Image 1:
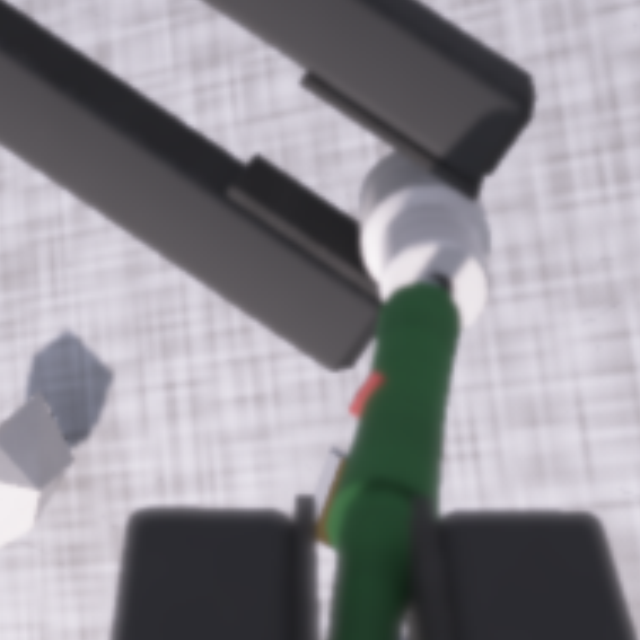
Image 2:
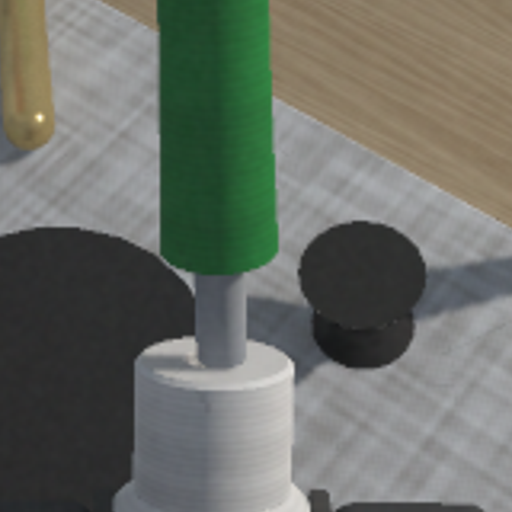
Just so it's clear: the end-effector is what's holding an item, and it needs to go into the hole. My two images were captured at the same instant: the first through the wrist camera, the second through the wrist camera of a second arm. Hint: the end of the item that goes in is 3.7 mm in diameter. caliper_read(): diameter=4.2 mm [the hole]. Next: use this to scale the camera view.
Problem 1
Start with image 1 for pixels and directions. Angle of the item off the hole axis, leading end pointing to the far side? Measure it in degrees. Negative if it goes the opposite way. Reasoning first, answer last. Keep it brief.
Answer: Leading end at (426, 291)
50 mm back along its center line: (386, 509)
If it were straight, that would be at (480, 600)
The difference has a component of 94.6 px to the near side
At about 10.69 px/mm, that's 94.6 / 10.69 = 8.8 mm
Its tail end leans asin(8.8 / 50) = 10° that way, so its leading end points to the far side
Answer: 10
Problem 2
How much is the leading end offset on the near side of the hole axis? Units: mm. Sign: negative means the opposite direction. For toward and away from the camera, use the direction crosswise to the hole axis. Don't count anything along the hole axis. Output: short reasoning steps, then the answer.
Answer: Image 1: leading end at (426, 291), hole at (436, 290)
Image 2: leading end at (221, 356), hole at (214, 358)
Let g be the gap along the axis, d the offset away from image 1's camera, and s the offset to the right in image 1
s ≈ -1.1 mm
In image 1 it looks -0.1 mm out along the axis: 0.49 g + 0.87 d + 0.01 s = -0.1
In image 2 it looks 0.2 mm out along the axis: 0.95 g + 0.22 d + 0.21 s = 0.2
Solving: g = 0.5 mm, d = -0.4 mm
Answer: 0.4
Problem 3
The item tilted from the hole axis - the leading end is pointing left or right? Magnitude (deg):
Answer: Right, 7°
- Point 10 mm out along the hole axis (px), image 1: (445, 338)
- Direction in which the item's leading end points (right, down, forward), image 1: [0.17, -0.18, 0.97]
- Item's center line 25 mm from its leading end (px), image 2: (213, 30)
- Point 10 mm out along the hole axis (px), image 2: (216, 225)
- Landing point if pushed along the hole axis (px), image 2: (221, 363)
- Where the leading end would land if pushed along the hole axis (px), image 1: (425, 289)
